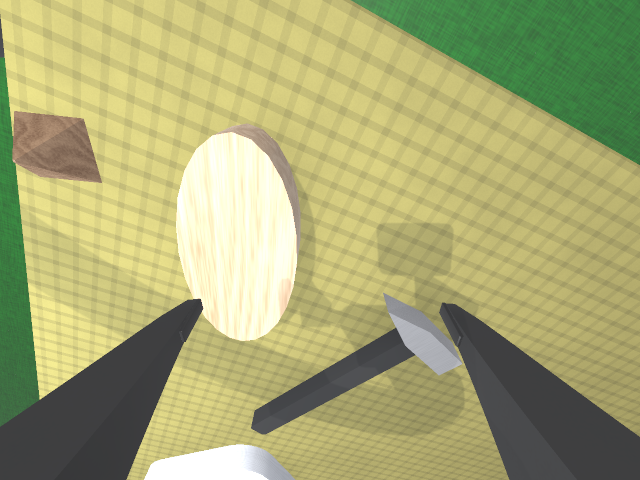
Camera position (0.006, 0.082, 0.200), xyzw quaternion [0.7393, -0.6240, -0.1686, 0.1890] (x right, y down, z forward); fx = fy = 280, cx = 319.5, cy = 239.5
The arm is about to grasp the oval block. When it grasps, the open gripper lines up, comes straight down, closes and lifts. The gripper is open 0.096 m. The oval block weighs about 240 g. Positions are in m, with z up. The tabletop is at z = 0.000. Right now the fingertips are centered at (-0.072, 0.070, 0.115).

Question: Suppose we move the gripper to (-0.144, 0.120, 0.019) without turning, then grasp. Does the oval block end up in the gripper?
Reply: Yes.

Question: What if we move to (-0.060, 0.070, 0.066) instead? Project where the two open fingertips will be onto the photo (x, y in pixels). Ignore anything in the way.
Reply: (235, 225) and (415, 228)

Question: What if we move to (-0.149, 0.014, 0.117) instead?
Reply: (311, 426) and (487, 430)

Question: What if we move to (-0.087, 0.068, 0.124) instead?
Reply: (200, 348) and (438, 352)

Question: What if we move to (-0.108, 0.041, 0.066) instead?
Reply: (281, 300) and (435, 303)
